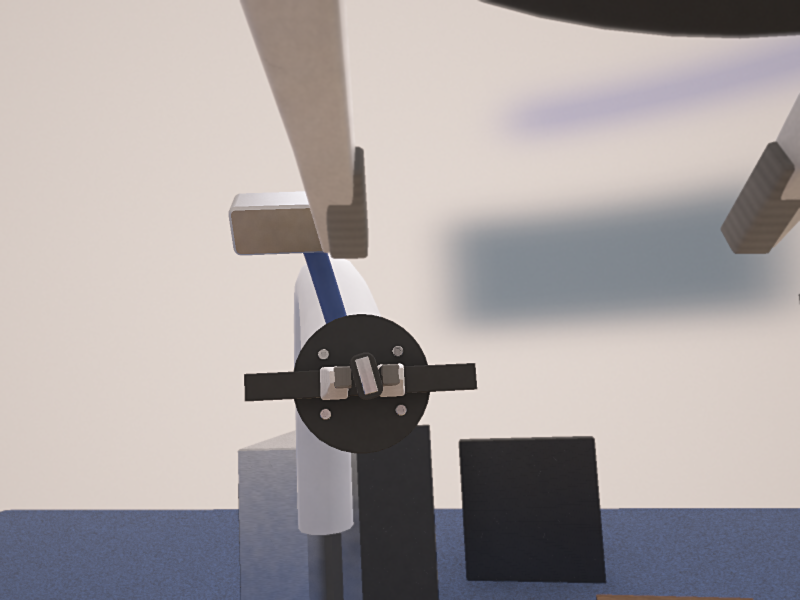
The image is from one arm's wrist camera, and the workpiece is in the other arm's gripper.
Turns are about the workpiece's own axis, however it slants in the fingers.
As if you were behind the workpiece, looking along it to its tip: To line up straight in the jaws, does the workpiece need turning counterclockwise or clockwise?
Counterclockwise
